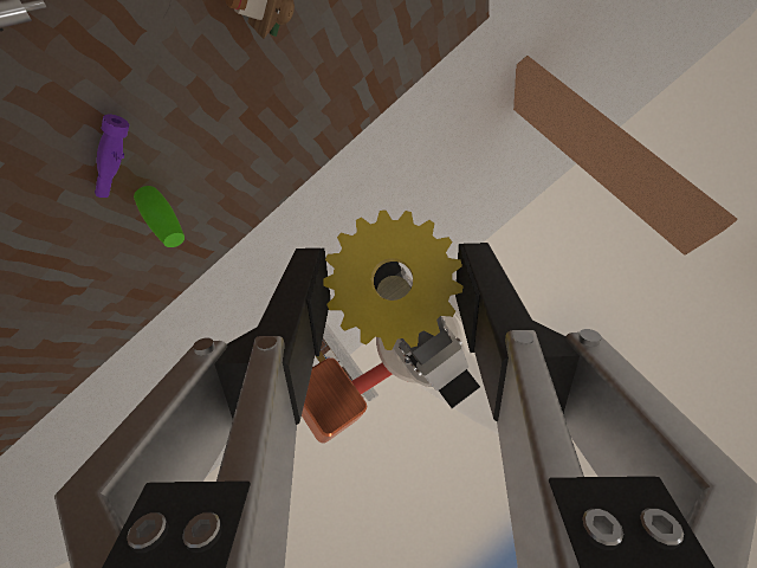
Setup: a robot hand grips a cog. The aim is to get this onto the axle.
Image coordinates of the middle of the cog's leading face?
(393, 280)
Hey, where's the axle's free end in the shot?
(393, 292)
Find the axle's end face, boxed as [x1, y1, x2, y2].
[376, 275, 411, 309]
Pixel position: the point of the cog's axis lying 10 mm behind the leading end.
(392, 279)
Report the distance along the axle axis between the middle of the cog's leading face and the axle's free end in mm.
Can't tell exactly from nearly end-on: roughly 0 to 16 mm. A side view would settle it.
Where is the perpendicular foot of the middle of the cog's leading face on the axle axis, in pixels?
(393, 289)
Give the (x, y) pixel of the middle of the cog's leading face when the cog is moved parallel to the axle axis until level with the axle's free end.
(393, 284)
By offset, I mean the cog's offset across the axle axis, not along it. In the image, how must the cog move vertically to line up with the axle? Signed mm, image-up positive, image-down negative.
-3 mm
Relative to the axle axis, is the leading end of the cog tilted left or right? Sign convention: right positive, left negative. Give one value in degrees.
2
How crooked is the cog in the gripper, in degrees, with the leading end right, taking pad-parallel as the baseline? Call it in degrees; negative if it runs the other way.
2
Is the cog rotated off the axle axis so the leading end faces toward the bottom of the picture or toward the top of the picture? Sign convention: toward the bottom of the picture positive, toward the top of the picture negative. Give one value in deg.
-3
